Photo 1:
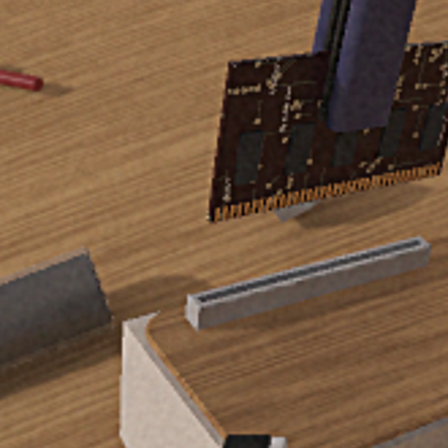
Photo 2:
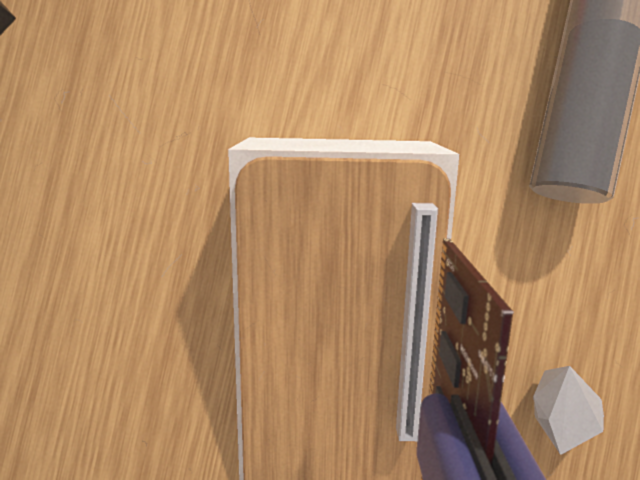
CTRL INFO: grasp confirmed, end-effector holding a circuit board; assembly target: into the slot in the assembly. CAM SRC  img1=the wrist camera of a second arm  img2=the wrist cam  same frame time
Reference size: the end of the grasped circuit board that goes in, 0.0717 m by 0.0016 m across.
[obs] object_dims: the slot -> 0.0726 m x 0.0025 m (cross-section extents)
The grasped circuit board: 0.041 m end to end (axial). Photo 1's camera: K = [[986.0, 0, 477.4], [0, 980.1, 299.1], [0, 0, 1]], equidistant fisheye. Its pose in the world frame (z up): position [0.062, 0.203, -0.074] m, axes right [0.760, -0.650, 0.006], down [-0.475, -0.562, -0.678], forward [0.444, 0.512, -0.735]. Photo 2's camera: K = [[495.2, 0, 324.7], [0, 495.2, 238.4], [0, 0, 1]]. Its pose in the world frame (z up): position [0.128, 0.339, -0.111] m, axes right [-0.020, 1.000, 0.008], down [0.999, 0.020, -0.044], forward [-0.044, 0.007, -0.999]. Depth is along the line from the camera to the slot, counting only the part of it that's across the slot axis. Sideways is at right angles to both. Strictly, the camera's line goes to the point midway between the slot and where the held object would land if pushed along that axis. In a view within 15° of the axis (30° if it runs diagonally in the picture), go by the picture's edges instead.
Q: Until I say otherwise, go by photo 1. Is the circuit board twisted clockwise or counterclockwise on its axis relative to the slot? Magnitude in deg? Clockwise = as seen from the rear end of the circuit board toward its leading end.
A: 0°
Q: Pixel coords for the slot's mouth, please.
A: (318, 268)
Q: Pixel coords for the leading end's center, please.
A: (332, 195)
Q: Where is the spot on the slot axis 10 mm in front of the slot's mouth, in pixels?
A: (324, 237)
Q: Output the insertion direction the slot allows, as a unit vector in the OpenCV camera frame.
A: [-0.25, 0.79, 0.55]
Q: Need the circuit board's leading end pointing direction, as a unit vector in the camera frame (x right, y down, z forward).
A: [-0.25, 0.79, 0.55]
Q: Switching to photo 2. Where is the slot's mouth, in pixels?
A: (417, 333)
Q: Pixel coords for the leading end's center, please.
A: (433, 374)
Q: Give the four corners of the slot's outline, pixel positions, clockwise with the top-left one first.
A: (422, 216), (431, 217), (412, 435), (404, 435)
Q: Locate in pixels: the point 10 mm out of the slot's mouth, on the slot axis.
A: (423, 350)
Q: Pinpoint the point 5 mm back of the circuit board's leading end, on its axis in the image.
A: (437, 385)
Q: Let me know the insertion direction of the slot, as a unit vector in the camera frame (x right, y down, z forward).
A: [0.00, -0.28, 0.96]
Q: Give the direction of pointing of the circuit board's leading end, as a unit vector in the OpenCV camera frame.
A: [0.00, -0.28, 0.96]
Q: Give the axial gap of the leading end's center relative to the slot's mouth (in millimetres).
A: 23 mm
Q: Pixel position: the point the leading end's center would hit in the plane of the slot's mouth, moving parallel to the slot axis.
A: (417, 332)
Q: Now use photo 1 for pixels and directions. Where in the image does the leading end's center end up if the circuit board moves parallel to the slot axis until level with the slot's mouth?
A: (317, 268)
